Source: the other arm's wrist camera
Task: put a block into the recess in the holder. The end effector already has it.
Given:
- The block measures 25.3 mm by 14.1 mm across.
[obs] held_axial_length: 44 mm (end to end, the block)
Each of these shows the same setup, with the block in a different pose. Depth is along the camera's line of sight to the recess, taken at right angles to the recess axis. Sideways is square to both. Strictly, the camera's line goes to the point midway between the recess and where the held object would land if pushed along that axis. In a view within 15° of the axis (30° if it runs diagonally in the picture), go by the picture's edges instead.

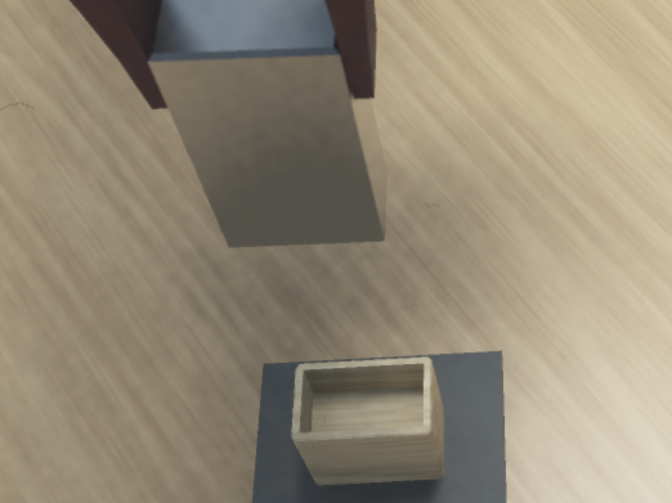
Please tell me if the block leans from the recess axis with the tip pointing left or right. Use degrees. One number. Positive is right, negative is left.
-1
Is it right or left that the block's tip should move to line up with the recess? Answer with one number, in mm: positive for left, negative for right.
2.8
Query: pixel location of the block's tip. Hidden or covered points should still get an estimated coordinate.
(310, 212)
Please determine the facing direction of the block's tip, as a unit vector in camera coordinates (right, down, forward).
[-0.01, 0.52, 0.86]
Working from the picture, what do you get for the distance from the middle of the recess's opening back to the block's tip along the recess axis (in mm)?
69.6 mm

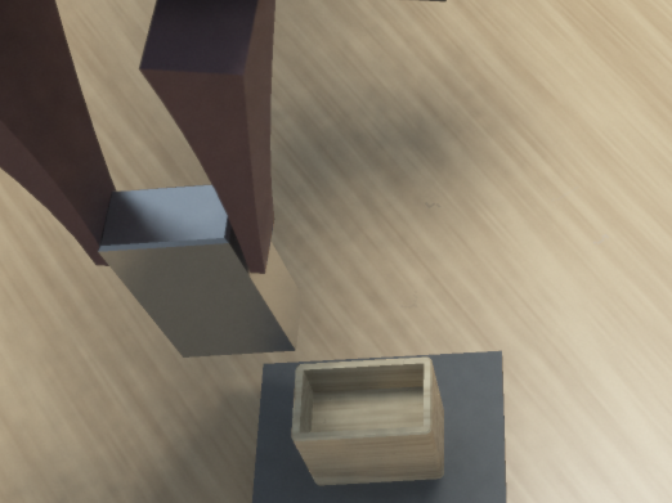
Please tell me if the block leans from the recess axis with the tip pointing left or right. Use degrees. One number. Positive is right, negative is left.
4
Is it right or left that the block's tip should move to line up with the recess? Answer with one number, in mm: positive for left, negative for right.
-17.0
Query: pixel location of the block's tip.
(244, 328)
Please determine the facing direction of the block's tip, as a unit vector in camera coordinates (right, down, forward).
[0.08, 0.49, 0.87]
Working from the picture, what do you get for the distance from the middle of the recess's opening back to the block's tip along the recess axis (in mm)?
1.1 mm

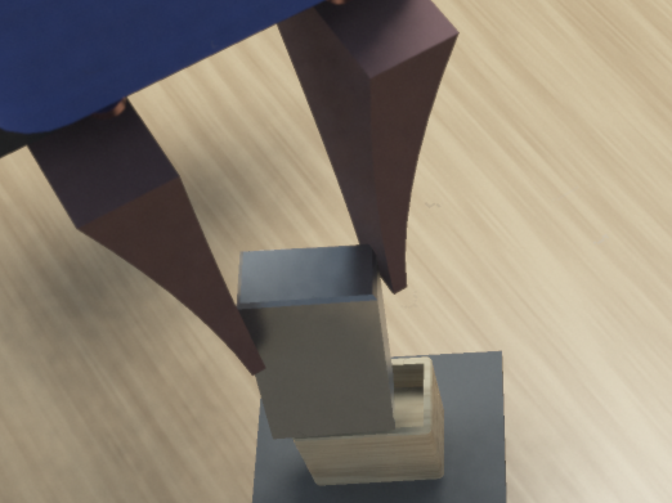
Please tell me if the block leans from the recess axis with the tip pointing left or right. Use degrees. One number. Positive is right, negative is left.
-7
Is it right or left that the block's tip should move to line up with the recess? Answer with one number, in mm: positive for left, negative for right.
-6.3
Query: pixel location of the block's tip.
(334, 409)
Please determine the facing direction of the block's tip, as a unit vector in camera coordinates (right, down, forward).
[-0.05, 0.62, 0.78]
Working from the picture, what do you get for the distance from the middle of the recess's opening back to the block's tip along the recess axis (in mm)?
1.9 mm
